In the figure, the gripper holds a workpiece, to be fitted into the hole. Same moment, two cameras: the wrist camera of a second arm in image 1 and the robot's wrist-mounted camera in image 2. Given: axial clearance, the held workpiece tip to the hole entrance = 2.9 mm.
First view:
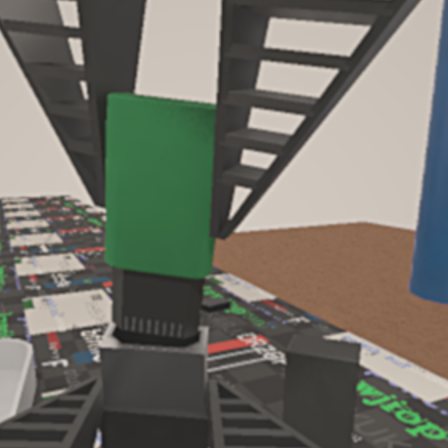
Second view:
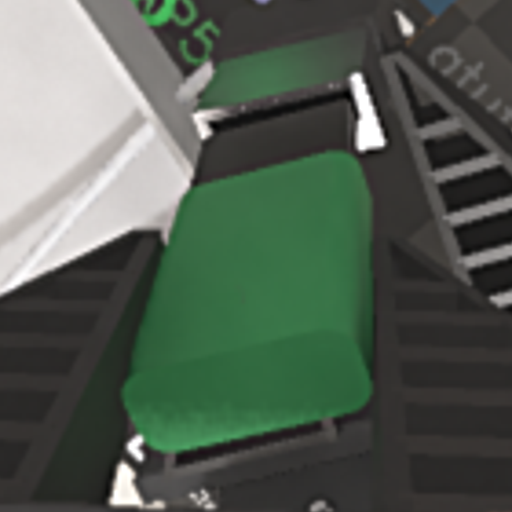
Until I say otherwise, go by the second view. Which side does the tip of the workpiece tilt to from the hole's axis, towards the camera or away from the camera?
Away
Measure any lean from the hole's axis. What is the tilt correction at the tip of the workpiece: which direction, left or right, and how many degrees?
Right, 4°
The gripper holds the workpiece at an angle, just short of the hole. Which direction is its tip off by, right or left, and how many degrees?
Left, 4 degrees
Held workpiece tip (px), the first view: [155, 326]
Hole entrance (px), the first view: [155, 336]
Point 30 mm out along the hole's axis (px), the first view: [151, 218]
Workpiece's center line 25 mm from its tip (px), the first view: [162, 228]
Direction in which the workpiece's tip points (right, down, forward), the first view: [-0.10, 0.88, 0.46]
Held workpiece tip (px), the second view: [283, 139]
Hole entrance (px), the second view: [286, 128]
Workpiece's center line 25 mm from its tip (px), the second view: [269, 239]
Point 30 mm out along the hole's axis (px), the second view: [247, 253]
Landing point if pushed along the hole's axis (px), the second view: [287, 129]
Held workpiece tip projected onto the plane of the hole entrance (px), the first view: [155, 336]
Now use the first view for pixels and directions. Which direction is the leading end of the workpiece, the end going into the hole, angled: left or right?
left
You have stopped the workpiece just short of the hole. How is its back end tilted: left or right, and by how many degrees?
Right, 5°
